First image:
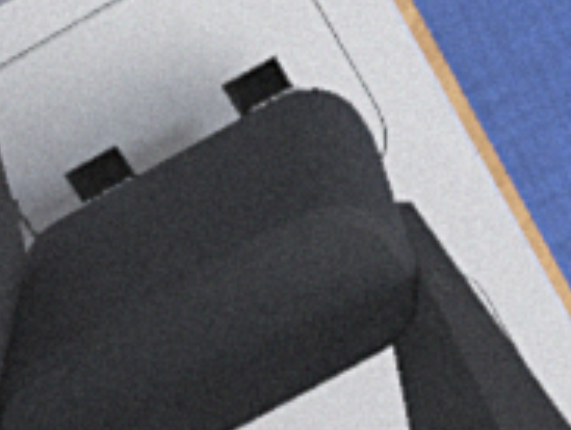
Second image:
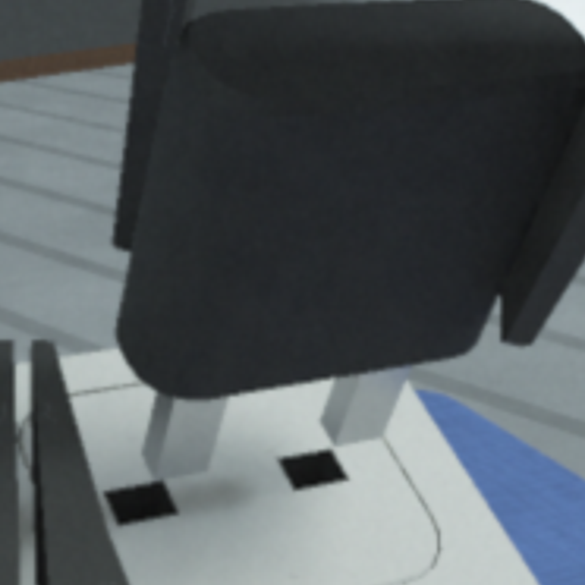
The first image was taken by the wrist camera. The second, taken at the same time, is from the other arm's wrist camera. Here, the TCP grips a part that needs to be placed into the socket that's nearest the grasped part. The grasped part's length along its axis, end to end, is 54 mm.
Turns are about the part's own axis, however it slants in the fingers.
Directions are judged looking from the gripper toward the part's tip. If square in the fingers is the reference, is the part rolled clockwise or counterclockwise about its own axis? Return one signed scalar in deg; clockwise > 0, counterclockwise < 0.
-31
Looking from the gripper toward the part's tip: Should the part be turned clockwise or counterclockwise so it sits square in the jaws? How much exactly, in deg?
Clockwise, 31°
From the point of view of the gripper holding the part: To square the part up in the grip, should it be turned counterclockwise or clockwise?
Clockwise
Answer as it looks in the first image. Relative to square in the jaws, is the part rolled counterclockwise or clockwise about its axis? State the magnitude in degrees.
Counterclockwise, 31°
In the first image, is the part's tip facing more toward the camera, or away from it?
Away
